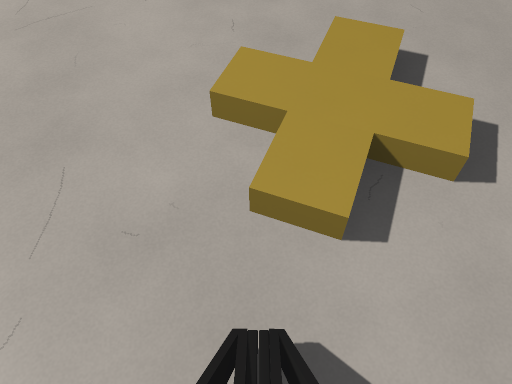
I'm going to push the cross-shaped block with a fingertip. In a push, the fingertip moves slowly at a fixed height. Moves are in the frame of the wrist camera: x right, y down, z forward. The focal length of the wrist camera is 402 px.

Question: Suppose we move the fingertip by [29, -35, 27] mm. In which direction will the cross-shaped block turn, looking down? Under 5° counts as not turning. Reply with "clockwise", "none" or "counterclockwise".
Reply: counterclockwise

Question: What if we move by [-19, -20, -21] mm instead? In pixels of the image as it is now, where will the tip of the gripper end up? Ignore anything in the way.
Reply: [138, 262]
